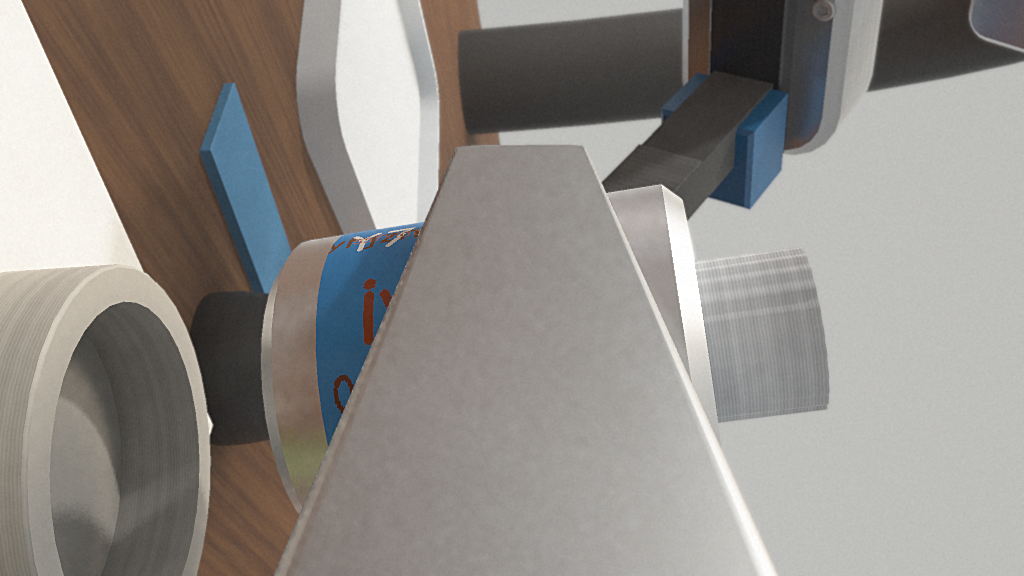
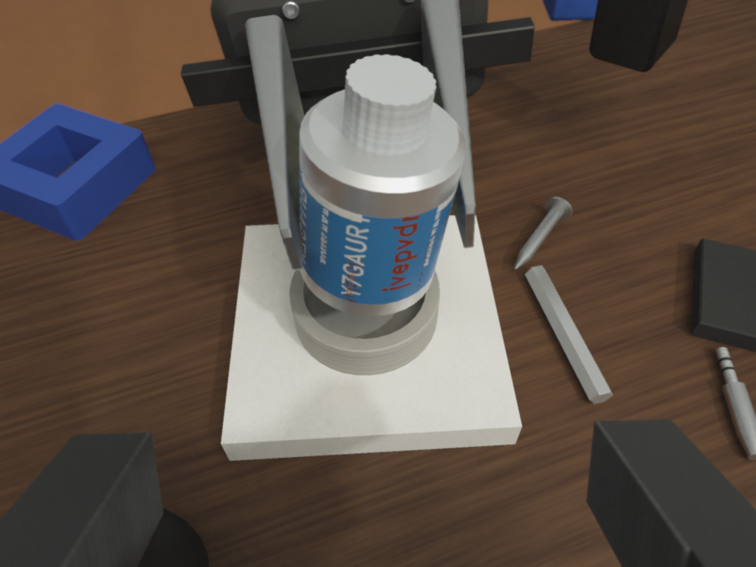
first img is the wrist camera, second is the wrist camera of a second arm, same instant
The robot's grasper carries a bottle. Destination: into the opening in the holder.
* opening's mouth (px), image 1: (136, 466)
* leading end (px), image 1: (318, 394)
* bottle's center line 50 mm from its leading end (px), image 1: (742, 337)
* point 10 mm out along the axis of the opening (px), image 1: (221, 461)
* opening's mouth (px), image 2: (364, 287)
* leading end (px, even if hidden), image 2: (366, 266)
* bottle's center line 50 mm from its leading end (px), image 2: (387, 111)
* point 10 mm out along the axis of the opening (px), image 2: (363, 266)
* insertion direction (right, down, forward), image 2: [0.02, 0.63, 0.78]
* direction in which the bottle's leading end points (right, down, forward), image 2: [-0.10, 0.63, 0.77]
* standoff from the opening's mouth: 20.1 mm
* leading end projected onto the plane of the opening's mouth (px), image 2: (368, 310)
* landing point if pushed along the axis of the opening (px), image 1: (154, 403)

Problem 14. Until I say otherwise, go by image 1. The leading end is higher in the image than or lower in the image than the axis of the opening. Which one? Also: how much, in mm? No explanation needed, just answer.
higher, 7.1 mm

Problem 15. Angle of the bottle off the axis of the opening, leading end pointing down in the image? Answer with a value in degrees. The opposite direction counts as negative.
4

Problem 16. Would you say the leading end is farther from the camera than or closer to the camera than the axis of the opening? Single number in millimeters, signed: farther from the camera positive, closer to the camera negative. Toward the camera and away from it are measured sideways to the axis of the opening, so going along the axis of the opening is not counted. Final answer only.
5.1

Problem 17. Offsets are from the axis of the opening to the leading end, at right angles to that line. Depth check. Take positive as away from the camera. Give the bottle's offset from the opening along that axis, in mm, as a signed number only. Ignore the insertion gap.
+5.1

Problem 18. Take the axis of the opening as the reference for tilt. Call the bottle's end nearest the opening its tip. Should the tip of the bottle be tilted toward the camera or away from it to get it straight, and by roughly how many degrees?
Toward the camera, 6°

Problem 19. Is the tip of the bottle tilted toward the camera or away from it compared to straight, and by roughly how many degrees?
Away from the camera, 6°

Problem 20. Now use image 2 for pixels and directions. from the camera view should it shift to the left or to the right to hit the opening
to the left

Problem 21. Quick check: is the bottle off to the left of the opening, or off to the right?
It's off to the right.
